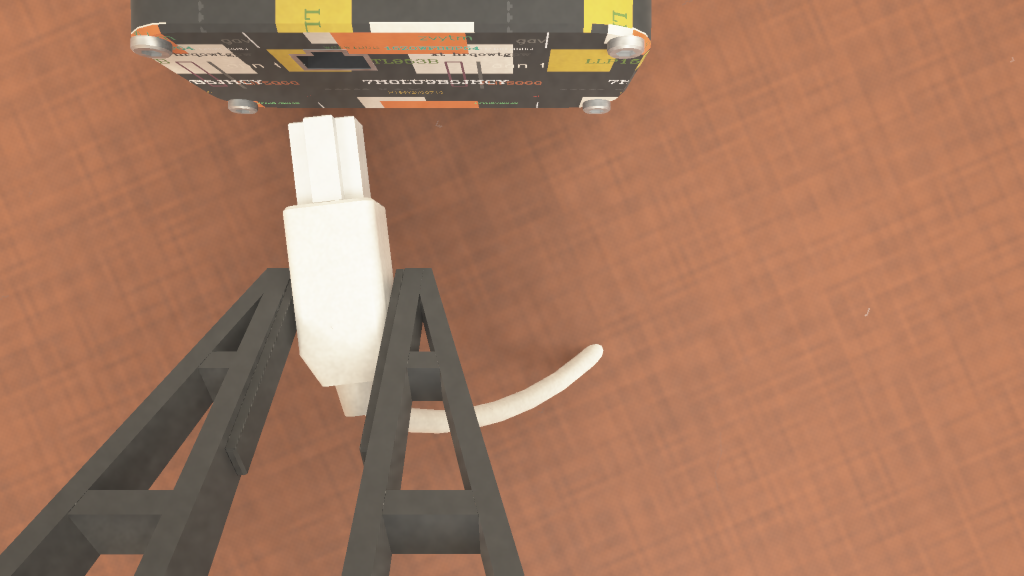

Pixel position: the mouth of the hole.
[334, 62]
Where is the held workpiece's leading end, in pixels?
[326, 123]
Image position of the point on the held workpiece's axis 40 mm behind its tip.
[352, 344]
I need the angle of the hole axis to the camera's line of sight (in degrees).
72°
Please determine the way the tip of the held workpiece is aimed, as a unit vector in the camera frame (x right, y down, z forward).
[-0.12, -0.99, 0.00]
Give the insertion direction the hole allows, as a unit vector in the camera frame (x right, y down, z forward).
[0.00, -1.00, -0.01]
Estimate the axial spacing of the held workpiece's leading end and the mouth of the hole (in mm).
12.5 mm
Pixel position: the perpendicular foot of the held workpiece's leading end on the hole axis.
[335, 129]
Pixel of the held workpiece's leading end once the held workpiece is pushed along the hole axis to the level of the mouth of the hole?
[325, 53]
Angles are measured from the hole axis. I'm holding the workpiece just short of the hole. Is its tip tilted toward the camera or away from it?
Away from the camera.
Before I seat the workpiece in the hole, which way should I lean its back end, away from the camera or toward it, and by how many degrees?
Away from the camera, by 2 degrees.
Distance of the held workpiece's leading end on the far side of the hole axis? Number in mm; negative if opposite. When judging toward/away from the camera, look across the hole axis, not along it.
-4.4
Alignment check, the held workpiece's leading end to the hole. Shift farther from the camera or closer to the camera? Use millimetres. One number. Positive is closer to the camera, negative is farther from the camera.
-4.4
